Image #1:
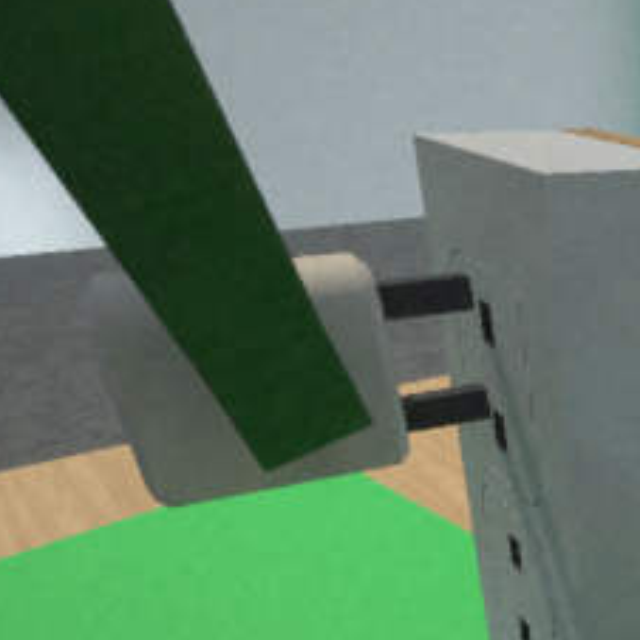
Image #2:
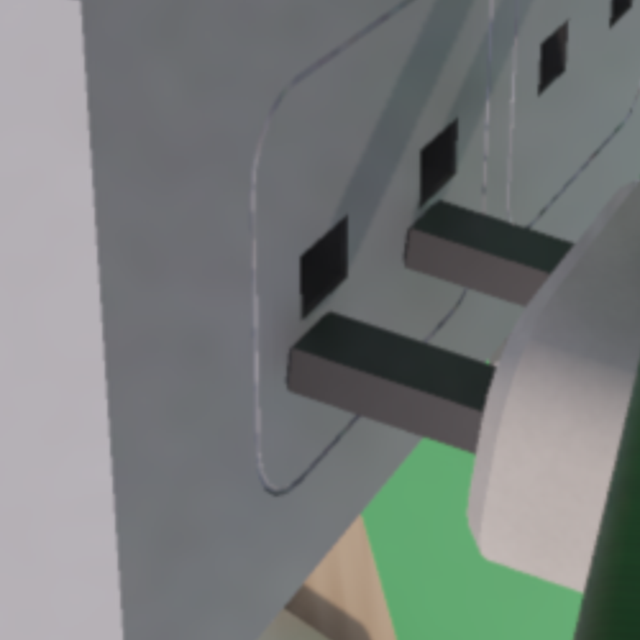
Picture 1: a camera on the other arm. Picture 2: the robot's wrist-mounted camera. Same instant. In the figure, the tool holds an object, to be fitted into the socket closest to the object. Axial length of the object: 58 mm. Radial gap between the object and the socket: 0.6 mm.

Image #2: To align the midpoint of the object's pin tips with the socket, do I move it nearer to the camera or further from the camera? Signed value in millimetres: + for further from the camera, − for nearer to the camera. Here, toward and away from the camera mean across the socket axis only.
2.2
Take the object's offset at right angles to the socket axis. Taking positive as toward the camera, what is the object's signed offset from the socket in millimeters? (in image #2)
+2.2 mm
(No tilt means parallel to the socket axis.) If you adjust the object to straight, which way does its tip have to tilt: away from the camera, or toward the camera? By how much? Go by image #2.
Away from the camera, 4.3 degrees
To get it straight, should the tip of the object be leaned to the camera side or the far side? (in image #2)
Lean it 4.3° to the far side.
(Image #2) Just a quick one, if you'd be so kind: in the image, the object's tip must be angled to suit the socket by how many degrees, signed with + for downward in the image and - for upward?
+5.2°
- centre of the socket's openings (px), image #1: (493, 379)
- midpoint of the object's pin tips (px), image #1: (478, 347)
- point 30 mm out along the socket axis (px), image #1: (328, 409)
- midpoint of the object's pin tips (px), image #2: (363, 286)
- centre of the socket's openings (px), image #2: (385, 211)
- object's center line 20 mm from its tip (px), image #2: (588, 360)
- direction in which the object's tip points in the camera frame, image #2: [-0.95, -0.30, 0.11]
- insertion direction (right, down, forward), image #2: [-0.96, -0.21, 0.18]
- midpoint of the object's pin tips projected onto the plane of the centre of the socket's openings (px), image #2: (357, 284)
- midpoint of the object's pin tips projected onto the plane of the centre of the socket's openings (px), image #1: (481, 347)
